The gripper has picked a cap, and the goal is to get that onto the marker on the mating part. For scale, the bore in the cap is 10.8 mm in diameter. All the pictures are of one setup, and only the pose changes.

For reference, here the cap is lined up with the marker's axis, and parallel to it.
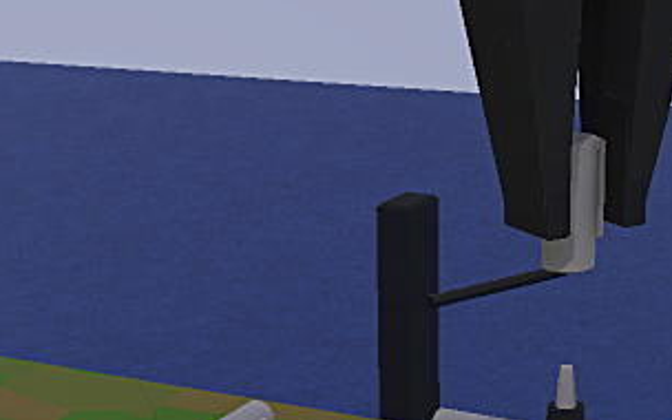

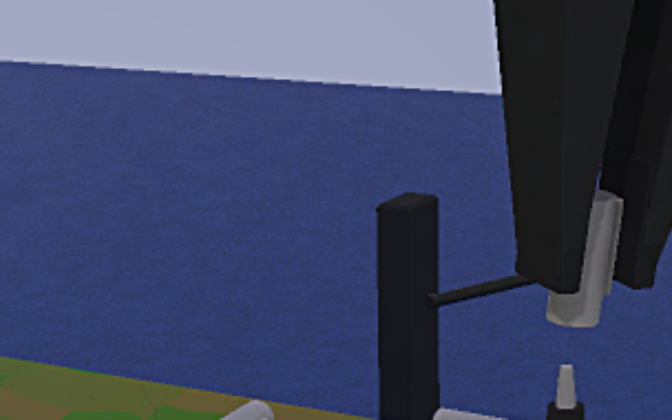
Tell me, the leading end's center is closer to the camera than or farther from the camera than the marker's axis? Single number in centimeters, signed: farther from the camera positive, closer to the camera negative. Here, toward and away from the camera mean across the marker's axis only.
-0.17
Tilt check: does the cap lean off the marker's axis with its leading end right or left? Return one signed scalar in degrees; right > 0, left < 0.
-7

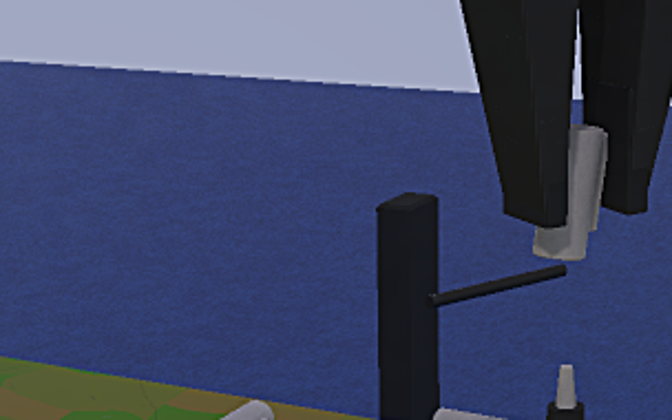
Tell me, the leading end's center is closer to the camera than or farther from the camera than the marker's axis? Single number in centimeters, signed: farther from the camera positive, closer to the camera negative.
0.52
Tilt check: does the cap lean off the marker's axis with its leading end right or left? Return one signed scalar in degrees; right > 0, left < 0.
-7
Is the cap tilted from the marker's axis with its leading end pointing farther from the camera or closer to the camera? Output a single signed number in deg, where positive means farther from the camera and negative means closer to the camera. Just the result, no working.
-5

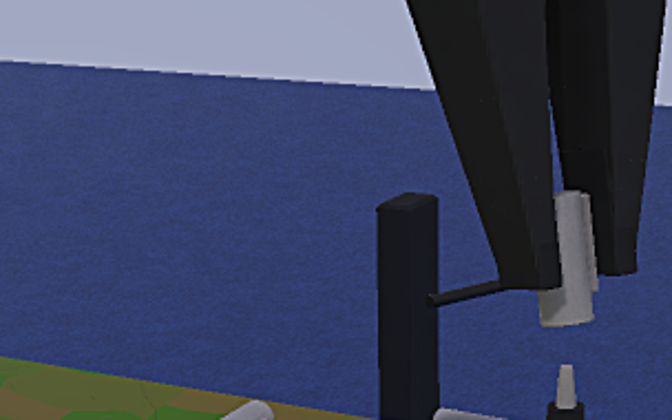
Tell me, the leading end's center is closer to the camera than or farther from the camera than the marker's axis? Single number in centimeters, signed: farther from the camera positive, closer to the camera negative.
-0.02
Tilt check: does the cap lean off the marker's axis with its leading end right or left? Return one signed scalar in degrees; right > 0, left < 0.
7
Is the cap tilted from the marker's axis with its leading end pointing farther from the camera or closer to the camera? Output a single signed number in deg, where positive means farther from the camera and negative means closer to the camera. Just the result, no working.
-9

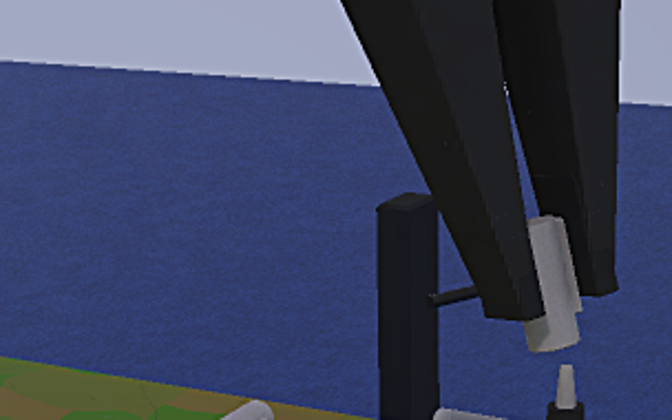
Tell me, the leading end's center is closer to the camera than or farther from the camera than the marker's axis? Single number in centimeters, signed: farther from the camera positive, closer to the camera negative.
0.49
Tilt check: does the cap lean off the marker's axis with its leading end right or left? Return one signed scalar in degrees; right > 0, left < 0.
12
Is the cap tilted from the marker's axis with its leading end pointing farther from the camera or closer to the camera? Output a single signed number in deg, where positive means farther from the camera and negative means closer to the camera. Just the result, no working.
-5

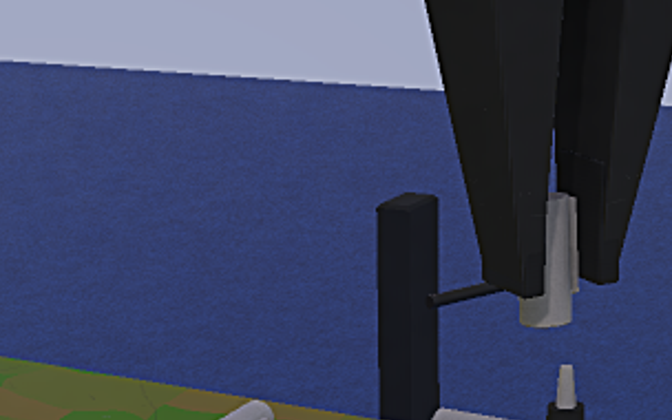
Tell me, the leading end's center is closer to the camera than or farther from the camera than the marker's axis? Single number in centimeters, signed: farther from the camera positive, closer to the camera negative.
0.75
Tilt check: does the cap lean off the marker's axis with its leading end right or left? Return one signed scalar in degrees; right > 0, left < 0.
3
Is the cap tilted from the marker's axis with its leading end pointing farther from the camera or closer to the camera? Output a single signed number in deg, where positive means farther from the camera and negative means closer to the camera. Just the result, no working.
-4

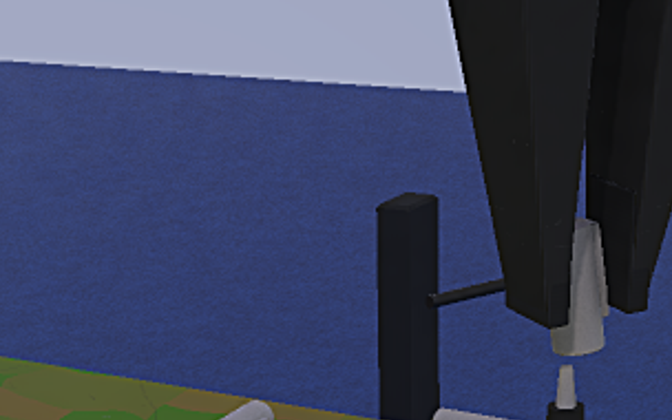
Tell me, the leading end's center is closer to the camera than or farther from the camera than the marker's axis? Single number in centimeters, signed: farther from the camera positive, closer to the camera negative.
0.34
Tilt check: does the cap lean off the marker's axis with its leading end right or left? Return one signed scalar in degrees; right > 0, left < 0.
7

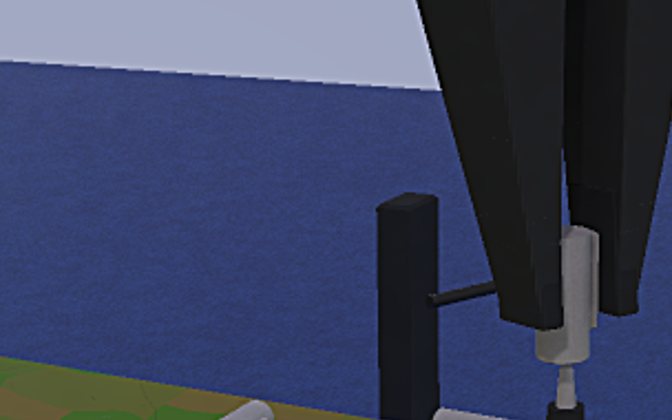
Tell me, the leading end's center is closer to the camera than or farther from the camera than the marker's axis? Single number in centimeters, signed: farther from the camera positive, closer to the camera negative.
-0.14
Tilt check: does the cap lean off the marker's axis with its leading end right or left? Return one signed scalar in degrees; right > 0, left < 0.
0
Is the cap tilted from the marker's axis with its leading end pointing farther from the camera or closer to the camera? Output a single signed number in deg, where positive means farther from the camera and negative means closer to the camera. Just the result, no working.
0
